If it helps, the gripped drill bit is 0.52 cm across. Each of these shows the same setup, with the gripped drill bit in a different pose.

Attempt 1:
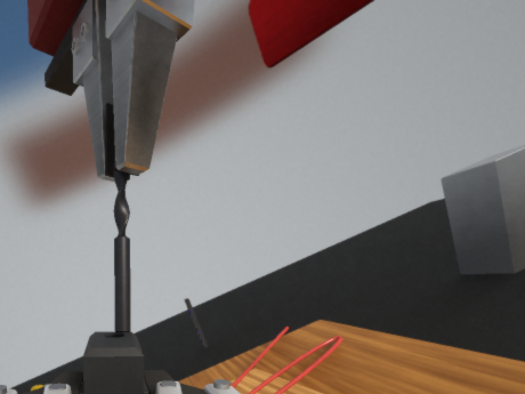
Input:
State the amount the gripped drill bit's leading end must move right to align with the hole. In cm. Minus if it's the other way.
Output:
-0.30
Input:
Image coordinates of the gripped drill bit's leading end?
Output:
(122, 332)

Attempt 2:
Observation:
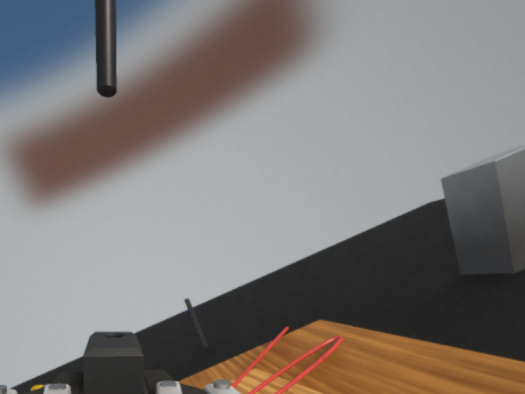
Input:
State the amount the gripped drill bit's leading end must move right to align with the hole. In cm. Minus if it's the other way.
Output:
+0.10
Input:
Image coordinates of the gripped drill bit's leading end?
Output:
(106, 93)

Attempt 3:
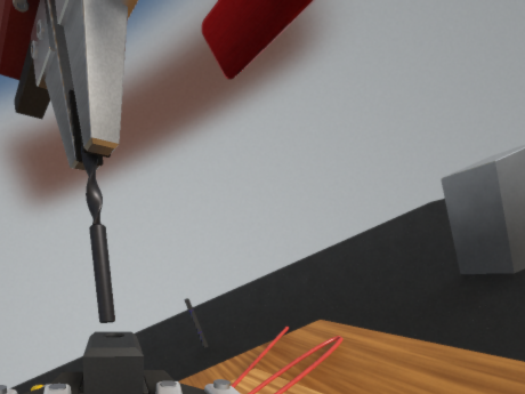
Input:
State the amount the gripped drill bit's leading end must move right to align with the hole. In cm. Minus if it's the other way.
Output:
+0.19
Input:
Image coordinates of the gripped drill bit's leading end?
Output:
(107, 322)

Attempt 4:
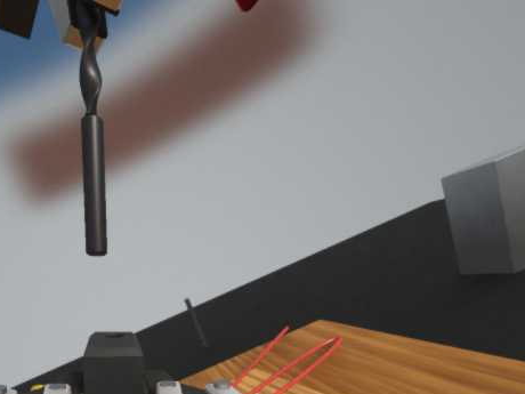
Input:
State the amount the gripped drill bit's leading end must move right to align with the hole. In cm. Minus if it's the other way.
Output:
+0.42
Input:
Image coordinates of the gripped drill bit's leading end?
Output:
(96, 255)

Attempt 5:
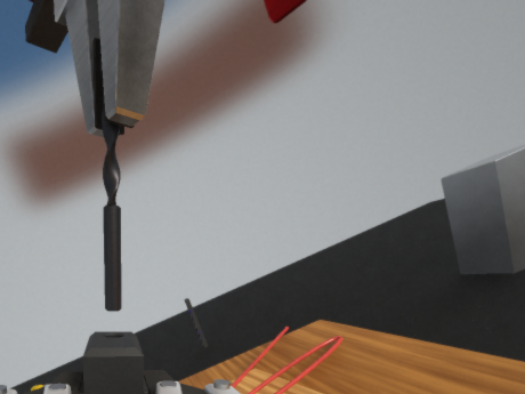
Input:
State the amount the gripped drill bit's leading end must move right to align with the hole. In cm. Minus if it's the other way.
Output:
0.00
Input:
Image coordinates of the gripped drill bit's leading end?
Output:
(113, 310)

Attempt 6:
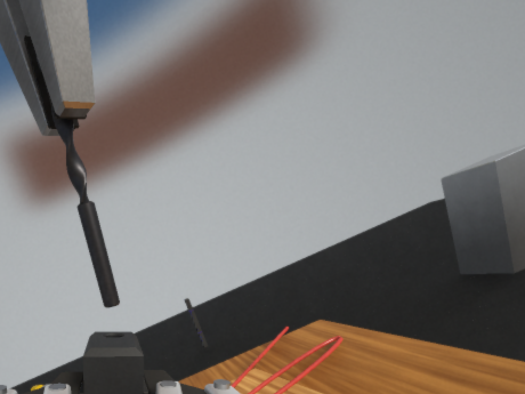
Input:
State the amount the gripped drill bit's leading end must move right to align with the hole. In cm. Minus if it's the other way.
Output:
+0.02
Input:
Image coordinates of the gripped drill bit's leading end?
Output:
(112, 306)

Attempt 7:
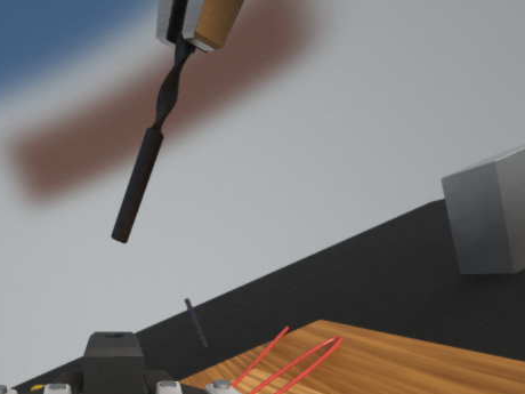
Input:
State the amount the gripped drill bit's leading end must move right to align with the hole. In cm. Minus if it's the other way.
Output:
-0.18
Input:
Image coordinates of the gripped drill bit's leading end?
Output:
(118, 241)
